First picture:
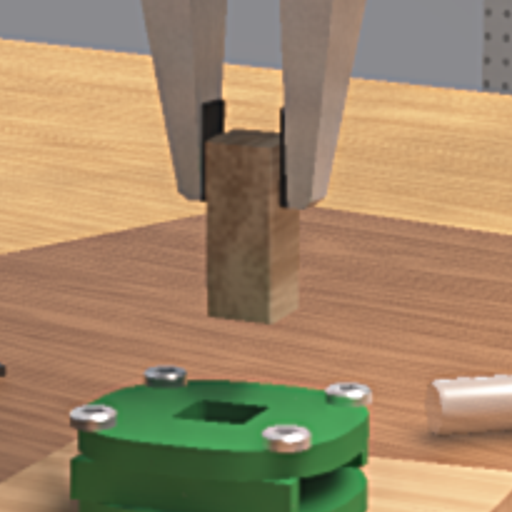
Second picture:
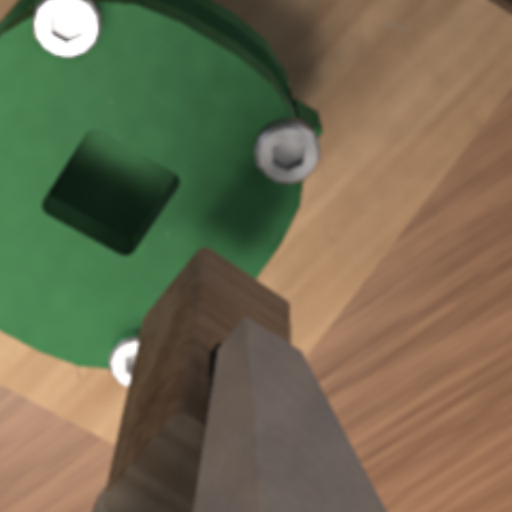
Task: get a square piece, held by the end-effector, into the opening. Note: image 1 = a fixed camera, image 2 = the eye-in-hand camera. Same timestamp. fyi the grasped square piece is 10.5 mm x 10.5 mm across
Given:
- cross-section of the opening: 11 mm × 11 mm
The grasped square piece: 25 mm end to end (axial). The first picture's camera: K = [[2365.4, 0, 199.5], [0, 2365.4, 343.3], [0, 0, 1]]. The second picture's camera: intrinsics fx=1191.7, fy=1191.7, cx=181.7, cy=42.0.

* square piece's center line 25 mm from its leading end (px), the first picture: x=252, y=140
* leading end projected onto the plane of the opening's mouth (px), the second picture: x=215, y=252

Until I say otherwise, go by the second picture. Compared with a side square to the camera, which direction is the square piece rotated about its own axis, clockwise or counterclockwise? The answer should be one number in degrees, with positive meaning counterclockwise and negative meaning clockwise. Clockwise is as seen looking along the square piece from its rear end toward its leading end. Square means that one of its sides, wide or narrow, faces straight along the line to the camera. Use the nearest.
-29.9
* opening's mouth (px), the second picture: x=110, y=193
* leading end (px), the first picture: x=253, y=311

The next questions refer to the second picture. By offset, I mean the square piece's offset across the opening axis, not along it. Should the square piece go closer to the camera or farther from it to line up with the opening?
Closer
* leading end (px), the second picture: x=216, y=314
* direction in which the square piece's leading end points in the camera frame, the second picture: [0.08, -0.31, 0.95]
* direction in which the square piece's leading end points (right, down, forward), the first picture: [0.01, 0.96, 0.29]

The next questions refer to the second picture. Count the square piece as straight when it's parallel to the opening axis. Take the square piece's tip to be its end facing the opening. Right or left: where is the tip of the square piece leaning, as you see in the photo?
right

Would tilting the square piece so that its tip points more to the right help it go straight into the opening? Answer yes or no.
no
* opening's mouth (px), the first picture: x=221, y=412
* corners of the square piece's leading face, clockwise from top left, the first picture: x=204, y=316, x=235, y=298, x=301, y=306, x=271, y=324

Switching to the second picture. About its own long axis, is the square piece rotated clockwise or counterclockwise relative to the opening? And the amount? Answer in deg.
clockwise, 3.2 deg

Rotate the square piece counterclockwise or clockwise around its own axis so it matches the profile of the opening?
counterclockwise
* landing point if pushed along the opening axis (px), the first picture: x=253, y=391
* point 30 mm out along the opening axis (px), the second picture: x=80, y=364
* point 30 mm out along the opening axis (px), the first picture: x=220, y=201

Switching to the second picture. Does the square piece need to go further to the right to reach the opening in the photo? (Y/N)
N

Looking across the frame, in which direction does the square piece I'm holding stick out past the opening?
To the right.
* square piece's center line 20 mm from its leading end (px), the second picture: x=201, y=448
